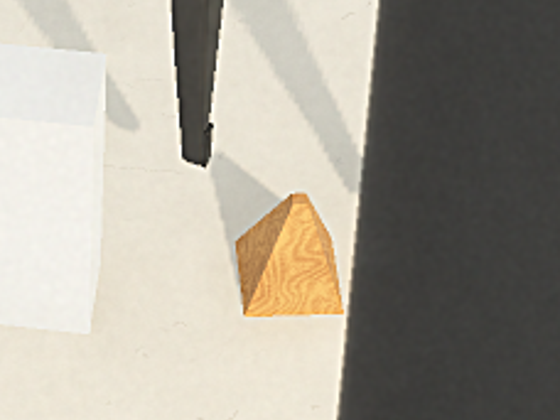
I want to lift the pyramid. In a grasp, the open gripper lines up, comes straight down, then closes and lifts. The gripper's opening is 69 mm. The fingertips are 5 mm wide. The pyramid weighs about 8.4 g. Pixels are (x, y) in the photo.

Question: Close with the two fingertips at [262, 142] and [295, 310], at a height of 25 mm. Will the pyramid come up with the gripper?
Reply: Yes
